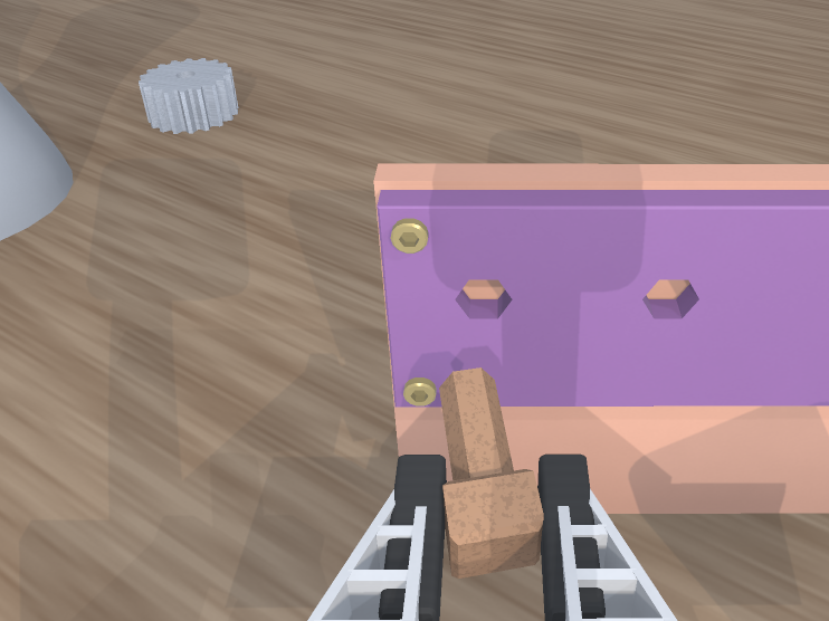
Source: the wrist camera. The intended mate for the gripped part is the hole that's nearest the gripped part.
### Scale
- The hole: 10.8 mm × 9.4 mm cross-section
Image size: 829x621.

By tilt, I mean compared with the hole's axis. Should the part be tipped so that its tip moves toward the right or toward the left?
Its tip should move toward the right.

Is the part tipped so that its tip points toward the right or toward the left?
Its tip points toward the left.

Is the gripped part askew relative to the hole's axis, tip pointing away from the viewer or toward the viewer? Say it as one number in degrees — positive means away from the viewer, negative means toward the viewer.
-11

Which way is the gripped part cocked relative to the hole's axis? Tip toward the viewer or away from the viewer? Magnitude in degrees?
11 degrees toward

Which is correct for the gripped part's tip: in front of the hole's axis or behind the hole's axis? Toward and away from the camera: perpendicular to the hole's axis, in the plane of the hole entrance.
behind

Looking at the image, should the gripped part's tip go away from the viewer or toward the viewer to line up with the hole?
toward

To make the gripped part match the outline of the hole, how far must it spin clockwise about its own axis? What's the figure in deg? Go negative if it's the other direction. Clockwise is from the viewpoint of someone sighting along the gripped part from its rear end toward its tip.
0

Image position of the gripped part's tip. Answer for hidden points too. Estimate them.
x=467, y=383

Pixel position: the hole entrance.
x=483, y=299

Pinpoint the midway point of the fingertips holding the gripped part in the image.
x=492, y=473

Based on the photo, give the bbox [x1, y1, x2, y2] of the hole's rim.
[456, 279, 510, 318]

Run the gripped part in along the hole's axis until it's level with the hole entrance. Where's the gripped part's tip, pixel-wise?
x=469, y=322
